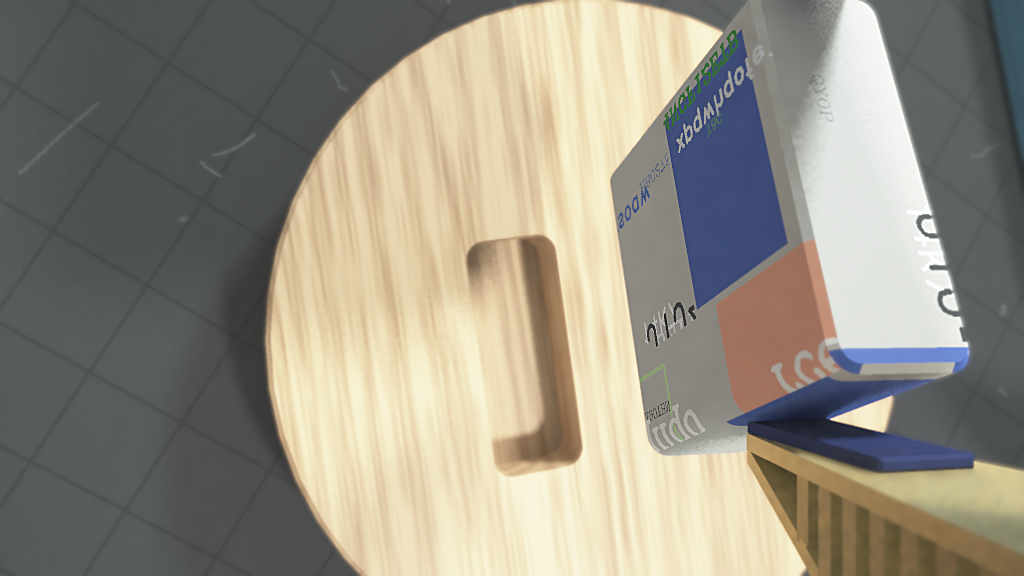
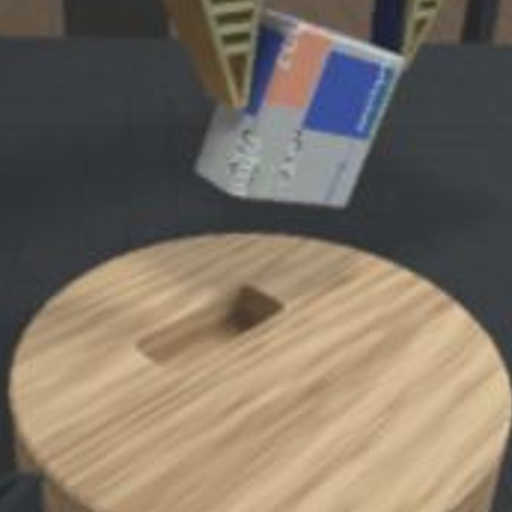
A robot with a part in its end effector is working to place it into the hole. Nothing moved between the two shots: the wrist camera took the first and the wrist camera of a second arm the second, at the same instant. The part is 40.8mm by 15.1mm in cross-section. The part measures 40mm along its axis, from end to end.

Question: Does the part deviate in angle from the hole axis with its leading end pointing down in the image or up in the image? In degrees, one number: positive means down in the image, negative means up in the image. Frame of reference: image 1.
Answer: +20
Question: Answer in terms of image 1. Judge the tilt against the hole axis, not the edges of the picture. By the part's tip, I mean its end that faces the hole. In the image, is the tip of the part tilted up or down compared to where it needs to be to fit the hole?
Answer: down
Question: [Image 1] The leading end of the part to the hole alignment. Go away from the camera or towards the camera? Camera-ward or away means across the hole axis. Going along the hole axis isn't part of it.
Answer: Towards
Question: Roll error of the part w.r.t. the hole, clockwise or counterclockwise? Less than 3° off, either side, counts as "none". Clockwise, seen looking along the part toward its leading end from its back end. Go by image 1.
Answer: Clockwise
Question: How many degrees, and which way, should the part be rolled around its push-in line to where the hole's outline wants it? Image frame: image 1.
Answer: 8° counterclockwise.
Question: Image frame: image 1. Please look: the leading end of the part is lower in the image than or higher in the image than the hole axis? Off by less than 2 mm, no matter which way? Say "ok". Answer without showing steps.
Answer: Higher
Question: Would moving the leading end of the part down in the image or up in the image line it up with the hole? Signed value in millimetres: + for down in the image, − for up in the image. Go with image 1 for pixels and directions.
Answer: +10.3
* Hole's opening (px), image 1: (525, 355)
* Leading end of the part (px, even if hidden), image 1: (676, 305)
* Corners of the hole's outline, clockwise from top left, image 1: (463, 243), (553, 231), (585, 462), (496, 480)
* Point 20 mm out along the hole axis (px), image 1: (558, 363)
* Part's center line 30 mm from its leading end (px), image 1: (801, 208)
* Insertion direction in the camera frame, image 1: [-0.24, 0.00, 0.97]
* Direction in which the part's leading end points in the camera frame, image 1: [-0.27, 0.35, 0.90]
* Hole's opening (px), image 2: (213, 325)
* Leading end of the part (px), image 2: (272, 190)
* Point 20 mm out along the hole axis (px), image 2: (214, 260)
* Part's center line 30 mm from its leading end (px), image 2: (317, 73)
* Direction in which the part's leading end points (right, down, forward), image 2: [-0.35, 0.90, 0.25]
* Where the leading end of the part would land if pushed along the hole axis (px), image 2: (263, 331)
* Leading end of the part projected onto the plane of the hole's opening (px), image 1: (578, 303)
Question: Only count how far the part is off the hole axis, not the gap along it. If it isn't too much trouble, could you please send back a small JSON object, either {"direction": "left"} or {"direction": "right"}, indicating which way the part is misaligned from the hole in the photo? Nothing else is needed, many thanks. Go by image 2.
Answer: {"direction": "right"}
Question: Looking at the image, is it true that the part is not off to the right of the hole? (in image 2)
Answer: No
